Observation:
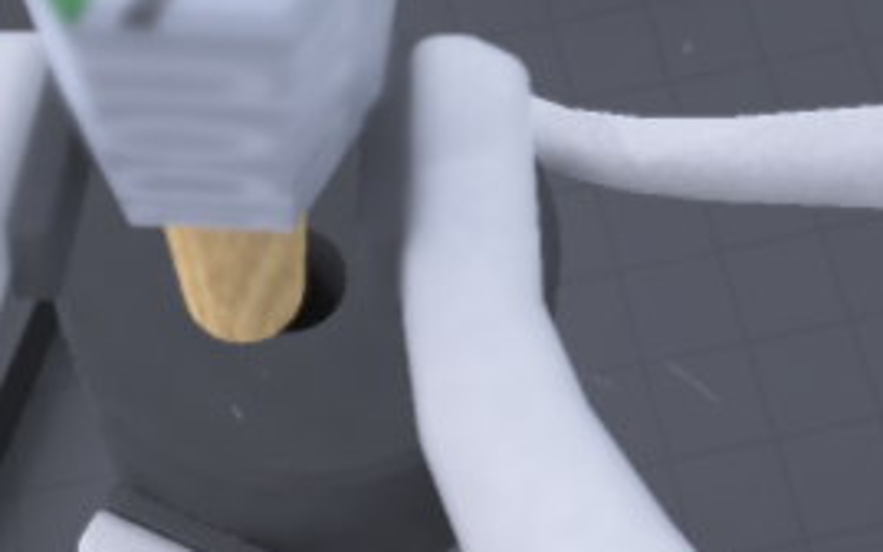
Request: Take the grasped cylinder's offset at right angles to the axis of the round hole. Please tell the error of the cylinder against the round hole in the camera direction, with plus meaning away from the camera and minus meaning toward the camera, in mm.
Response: -5.9 mm
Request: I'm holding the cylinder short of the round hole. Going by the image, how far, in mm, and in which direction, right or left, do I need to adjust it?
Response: 3.1 mm, right
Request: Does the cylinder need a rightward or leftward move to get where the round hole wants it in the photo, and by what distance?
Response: Rightward, 3.1 mm
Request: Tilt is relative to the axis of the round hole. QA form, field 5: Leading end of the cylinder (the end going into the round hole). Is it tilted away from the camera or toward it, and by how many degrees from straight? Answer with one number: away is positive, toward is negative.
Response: 14.9°
